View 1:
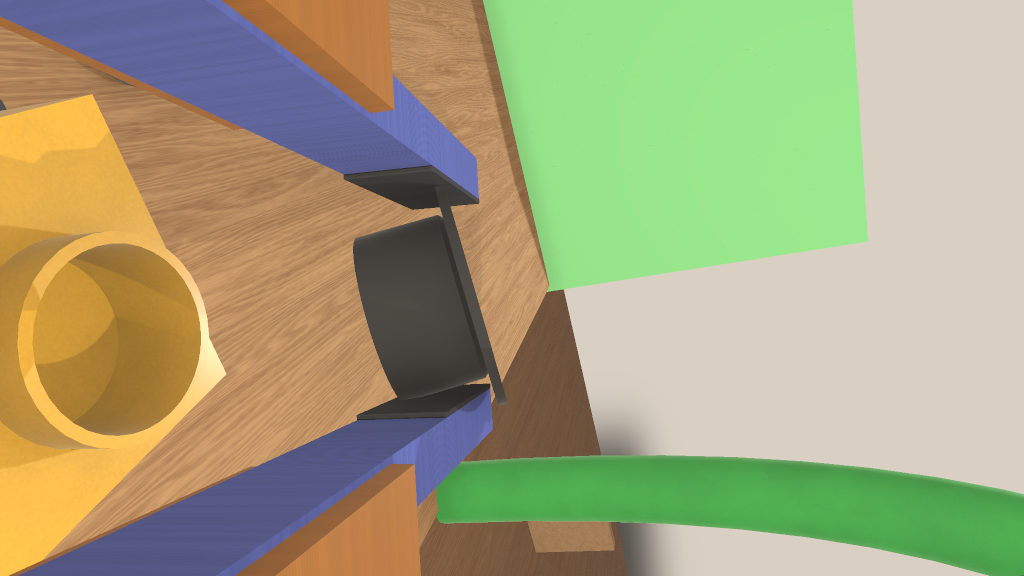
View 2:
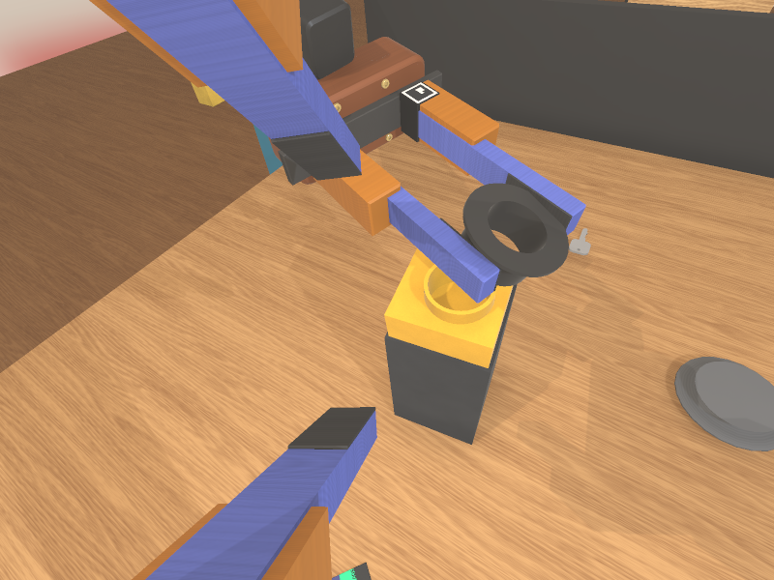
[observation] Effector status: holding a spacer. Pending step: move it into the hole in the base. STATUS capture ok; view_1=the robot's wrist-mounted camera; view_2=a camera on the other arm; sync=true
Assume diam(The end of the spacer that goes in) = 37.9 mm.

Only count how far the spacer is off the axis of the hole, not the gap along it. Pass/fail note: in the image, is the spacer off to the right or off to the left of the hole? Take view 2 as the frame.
Off to the right
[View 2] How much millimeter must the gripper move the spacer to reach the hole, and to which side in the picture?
16.6 mm to the left
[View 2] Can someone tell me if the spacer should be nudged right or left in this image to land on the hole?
It should be nudged left.
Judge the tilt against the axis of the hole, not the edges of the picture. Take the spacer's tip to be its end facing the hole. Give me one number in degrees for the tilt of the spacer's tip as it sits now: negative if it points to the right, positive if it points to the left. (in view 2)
+21.5°
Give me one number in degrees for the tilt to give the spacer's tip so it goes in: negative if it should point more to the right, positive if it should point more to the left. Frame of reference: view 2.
-21.5°
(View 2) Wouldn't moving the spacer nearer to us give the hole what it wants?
No
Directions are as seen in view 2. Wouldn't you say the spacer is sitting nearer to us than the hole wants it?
Yes
